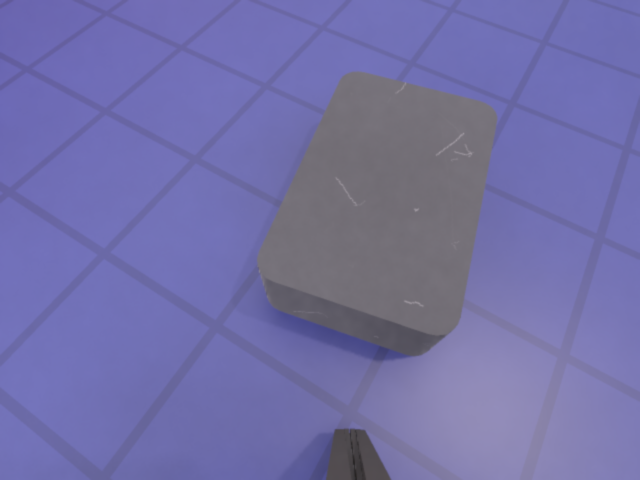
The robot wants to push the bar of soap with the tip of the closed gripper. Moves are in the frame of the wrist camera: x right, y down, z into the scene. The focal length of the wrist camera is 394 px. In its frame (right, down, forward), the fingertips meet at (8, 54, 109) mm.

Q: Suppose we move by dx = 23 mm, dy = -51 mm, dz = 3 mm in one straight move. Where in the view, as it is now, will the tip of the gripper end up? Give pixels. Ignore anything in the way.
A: (430, 250)

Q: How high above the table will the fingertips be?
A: 30 mm

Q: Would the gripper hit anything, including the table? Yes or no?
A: Yes
